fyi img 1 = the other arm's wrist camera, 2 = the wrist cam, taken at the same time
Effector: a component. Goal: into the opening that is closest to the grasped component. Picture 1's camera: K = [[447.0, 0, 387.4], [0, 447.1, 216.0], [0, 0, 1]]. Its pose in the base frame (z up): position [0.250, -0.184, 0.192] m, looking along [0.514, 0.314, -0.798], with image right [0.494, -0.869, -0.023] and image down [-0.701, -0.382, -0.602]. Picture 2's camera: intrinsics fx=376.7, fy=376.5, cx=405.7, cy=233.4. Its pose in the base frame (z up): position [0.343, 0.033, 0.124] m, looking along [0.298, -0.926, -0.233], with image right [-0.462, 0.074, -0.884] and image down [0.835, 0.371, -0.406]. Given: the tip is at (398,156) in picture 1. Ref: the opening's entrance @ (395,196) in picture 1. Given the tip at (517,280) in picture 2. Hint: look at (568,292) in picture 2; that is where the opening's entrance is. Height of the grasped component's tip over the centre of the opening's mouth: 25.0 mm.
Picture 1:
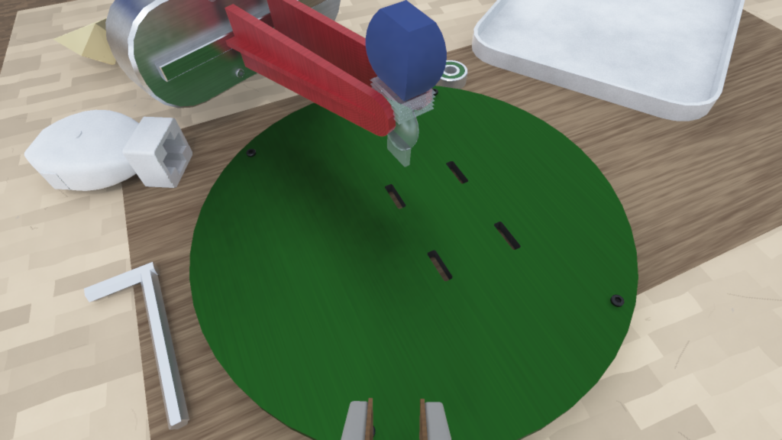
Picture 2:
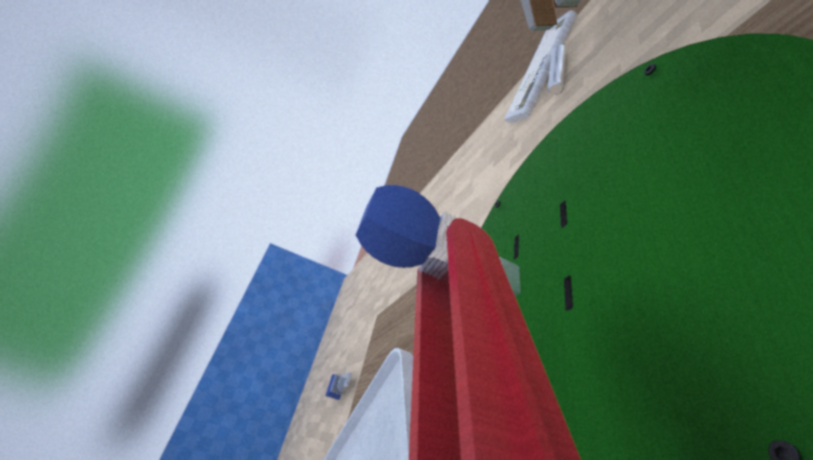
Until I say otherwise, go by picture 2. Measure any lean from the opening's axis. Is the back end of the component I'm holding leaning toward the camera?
No.

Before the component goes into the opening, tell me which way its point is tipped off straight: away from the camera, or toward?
Toward

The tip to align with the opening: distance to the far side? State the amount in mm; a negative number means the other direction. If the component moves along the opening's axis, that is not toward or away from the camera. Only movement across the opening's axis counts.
-0.7

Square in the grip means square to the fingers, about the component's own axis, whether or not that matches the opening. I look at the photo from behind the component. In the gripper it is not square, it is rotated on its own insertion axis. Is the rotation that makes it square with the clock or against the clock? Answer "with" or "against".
against

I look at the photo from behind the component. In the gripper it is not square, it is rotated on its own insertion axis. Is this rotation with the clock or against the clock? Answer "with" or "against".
with

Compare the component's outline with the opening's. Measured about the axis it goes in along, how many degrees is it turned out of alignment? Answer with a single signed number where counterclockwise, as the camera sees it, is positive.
+9 degrees
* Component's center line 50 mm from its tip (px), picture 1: (403,69)
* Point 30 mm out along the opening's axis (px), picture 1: (394,156)
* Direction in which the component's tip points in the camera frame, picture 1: [-0.03, 0.59, 0.80]
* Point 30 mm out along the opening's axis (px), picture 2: (513,267)
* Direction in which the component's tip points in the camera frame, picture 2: [0.89, 0.41, 0.18]
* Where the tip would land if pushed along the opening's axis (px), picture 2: (562,301)
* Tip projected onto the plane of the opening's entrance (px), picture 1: (398,189)
